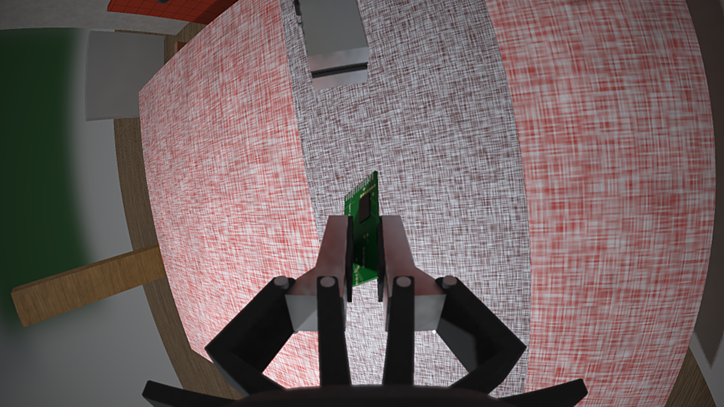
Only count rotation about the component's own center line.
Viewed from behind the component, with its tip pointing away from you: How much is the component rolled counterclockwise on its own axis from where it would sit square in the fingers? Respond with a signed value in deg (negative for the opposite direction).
-32
